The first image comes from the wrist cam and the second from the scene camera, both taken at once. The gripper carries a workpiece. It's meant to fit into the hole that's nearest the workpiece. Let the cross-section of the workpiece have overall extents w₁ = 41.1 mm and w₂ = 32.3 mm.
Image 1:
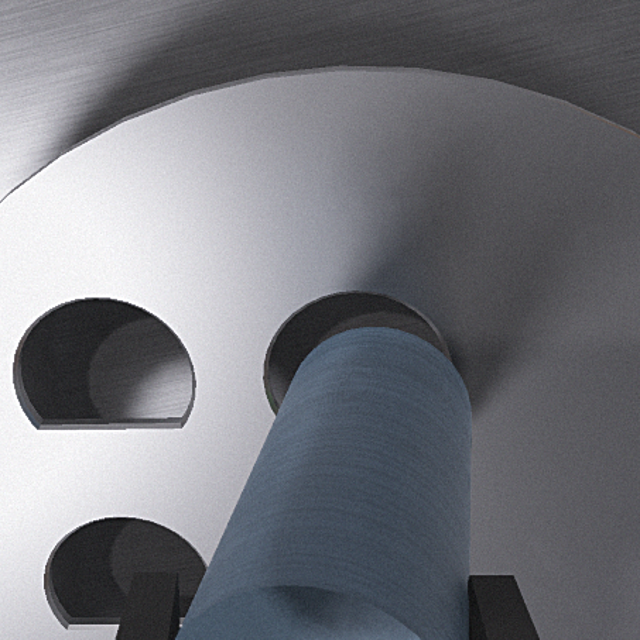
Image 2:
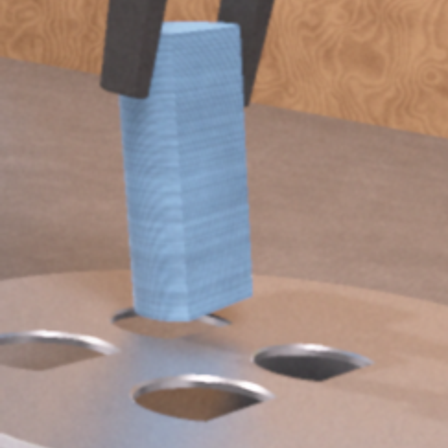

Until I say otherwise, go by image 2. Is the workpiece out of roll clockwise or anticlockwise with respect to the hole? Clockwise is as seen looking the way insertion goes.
Clockwise
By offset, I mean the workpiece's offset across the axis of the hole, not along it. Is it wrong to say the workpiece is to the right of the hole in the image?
No
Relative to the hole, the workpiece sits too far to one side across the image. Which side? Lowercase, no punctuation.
right
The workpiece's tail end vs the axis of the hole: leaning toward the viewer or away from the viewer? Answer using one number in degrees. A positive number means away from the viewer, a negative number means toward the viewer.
-3
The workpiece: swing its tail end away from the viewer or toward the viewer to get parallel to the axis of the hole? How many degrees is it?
3° away
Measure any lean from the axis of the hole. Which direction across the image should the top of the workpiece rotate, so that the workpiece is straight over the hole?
Right
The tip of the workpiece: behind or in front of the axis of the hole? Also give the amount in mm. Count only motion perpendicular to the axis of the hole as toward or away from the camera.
0.5 mm behind
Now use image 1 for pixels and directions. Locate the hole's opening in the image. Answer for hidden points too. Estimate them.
[357, 377]
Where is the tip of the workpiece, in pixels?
[378, 413]
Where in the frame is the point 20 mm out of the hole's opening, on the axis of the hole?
[359, 423]
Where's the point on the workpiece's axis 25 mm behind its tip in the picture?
[366, 466]
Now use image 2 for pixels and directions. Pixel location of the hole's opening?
[173, 322]
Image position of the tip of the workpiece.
[195, 303]
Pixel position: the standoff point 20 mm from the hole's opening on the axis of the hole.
[179, 267]
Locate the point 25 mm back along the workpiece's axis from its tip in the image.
[191, 235]
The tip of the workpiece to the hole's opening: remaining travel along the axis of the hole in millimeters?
7.5 mm
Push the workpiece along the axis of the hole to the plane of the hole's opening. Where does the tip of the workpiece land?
[193, 324]
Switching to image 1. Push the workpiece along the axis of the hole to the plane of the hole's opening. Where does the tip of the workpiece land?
[377, 396]
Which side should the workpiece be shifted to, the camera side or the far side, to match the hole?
The camera side, 5.3 mm.
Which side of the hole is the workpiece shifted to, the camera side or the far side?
The far side, 5.3 mm.
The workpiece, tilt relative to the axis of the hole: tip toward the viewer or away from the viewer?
Away
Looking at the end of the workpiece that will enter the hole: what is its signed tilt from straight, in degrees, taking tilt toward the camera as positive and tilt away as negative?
-6°
